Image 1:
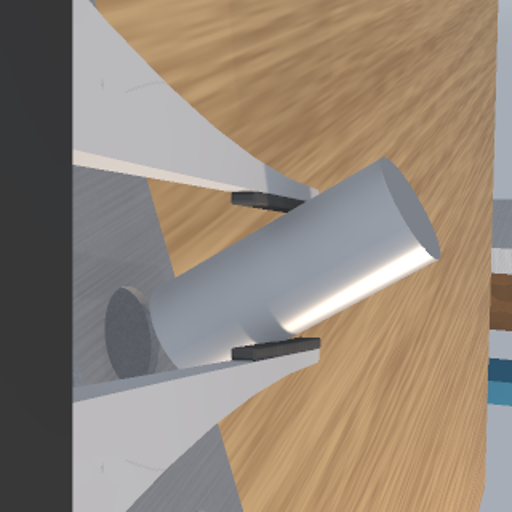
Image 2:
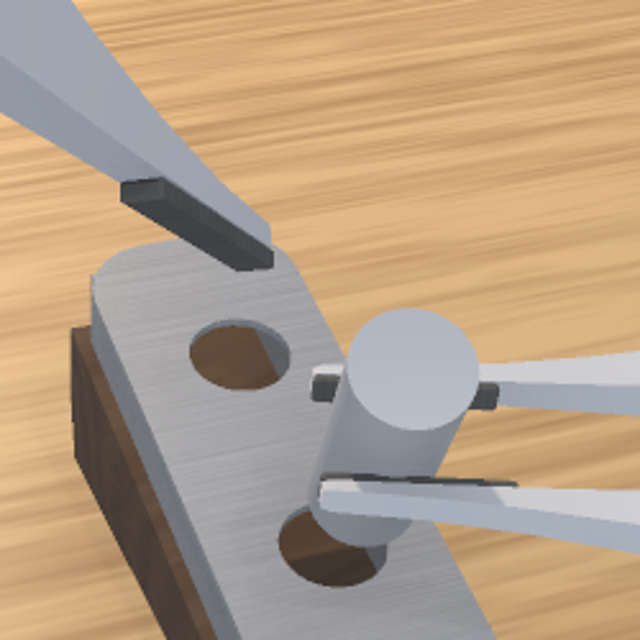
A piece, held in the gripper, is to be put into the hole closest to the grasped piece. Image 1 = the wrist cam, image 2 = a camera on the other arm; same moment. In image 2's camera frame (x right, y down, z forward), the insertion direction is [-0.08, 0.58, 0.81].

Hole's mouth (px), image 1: [133, 337]
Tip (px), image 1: [183, 334]
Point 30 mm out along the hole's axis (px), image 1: [290, 316]
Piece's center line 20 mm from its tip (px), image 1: [281, 279]
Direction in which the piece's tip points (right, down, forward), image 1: [-0.83, 0.46, 0.33]
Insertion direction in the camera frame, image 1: [-0.92, 0.14, 0.36]
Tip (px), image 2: [363, 493]
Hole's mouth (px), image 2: [333, 543]
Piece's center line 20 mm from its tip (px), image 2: [383, 442]
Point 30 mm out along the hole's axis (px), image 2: [358, 414]
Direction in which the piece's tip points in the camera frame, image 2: [-0.08, 0.28, 0.96]
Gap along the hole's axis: 11.7 mm
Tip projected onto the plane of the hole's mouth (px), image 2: [353, 541]
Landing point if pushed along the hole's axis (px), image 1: [123, 342]
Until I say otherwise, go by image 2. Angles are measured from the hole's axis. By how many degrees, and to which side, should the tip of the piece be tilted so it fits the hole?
3.9° to the right
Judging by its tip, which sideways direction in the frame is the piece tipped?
Left
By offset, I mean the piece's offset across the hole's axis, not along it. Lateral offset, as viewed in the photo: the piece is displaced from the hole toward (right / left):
Right
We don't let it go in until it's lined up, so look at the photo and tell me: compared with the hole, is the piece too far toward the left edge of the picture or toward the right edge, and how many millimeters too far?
Toward the right edge, 3.1 mm
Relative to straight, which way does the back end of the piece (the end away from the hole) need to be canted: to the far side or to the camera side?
Far side
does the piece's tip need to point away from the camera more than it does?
no
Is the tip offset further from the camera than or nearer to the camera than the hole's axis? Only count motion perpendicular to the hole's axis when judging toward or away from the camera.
Further
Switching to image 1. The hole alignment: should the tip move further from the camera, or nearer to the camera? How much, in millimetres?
3.3 mm further
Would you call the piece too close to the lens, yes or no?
Yes
